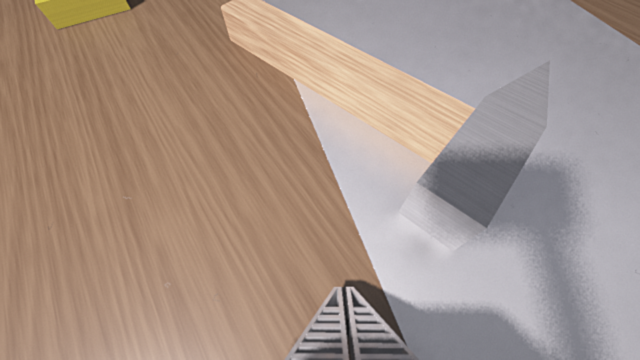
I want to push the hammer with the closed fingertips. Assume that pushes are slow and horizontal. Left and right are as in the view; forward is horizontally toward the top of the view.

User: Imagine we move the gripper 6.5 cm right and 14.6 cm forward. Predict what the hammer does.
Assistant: It slides, and turns clockwise by about 40° (seen from above).
